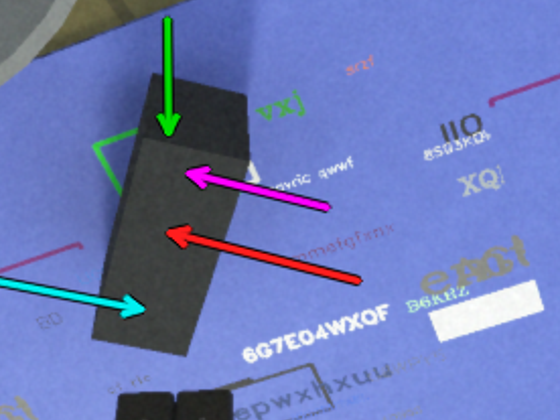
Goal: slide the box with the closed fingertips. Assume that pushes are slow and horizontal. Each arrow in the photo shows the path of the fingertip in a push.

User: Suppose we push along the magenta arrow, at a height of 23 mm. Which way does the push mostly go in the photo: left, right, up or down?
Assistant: left

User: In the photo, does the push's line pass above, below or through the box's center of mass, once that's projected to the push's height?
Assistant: Above it

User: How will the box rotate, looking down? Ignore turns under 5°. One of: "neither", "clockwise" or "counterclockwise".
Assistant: counterclockwise
